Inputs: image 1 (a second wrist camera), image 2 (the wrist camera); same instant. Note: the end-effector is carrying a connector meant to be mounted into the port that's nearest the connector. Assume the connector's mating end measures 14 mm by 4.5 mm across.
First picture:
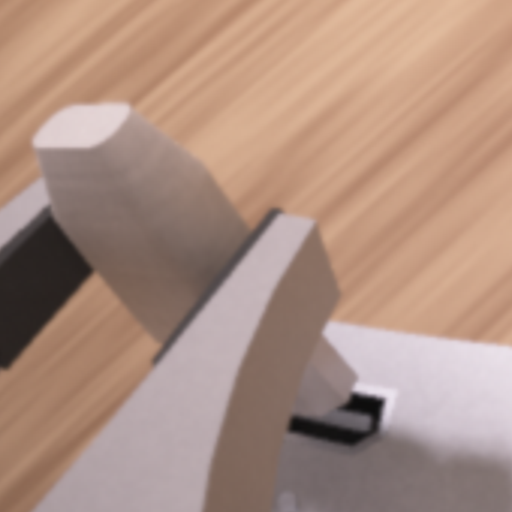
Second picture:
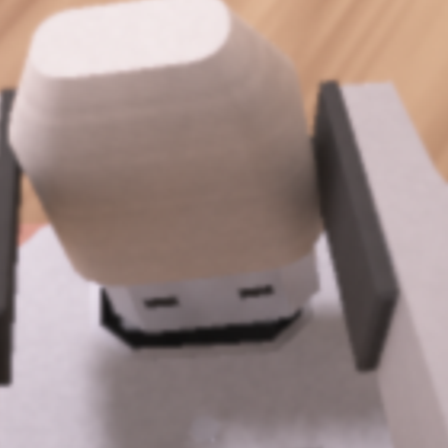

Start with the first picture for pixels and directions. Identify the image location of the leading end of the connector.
x=288, y=391

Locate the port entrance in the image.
x=312, y=410

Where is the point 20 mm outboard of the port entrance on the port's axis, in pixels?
x=171, y=317

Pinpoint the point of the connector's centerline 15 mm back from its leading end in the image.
x=182, y=266

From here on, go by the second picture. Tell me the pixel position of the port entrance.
x=201, y=314

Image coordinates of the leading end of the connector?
x=218, y=299

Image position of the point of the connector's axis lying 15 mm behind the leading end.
x=177, y=181

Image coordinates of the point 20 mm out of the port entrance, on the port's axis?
x=201, y=246

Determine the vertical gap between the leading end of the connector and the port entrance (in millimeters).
5.4 mm

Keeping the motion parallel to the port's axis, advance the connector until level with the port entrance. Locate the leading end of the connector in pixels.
x=217, y=314

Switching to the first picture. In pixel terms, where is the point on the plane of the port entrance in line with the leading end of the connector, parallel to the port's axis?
x=322, y=413

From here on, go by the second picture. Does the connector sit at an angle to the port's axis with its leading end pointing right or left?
right

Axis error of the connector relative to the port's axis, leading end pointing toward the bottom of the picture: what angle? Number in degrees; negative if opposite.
17

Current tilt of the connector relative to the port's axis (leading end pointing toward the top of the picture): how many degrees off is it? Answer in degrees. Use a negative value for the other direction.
-17

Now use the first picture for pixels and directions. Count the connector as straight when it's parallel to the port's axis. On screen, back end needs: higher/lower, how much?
Lower, 14°

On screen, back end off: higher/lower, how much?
Higher, 14°
